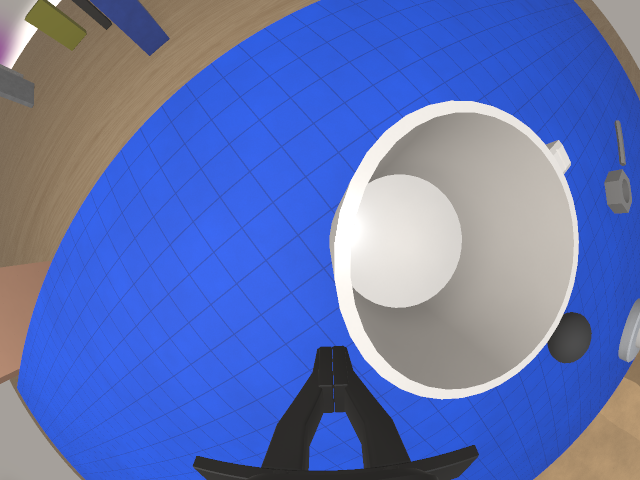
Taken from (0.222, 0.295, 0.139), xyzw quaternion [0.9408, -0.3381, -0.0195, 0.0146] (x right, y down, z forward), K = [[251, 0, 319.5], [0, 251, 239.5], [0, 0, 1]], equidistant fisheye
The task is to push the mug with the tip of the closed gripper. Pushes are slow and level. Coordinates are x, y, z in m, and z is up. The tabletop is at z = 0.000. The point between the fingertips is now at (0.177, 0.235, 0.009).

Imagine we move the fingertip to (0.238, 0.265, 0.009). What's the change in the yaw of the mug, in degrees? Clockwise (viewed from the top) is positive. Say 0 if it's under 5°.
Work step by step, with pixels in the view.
The push goes from (332, 360) to (386, 255).
In the view, it goes mostly up.
The center of mass is at (435, 237). Projected to the push's height, it's at (415, 236).
The push's line passes left of the center of mass.
Pushing up, left of the center of mass, turns it clockwise.
Answer: 11
